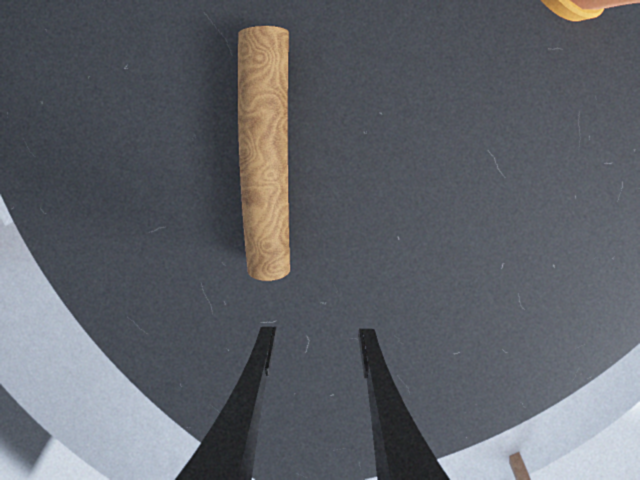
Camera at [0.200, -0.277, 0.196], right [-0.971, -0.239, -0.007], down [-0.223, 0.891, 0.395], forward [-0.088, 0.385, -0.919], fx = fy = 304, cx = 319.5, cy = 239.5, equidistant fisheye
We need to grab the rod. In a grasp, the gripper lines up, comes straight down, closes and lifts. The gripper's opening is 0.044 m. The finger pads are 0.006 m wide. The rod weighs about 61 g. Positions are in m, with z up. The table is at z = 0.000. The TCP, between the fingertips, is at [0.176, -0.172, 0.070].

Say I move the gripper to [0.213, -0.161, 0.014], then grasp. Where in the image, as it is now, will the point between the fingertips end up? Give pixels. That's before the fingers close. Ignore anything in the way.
[264, 280]

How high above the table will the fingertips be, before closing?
0.014 m

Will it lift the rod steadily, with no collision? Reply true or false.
false

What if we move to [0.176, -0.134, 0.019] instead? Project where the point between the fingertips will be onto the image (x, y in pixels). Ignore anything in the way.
[306, 325]

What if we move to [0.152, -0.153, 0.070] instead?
[349, 361]

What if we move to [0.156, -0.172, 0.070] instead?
[352, 337]

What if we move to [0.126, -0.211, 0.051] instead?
[420, 272]

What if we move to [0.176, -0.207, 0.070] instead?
[334, 277]

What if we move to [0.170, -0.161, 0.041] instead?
[323, 316]

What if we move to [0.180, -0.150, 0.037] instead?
[304, 321]
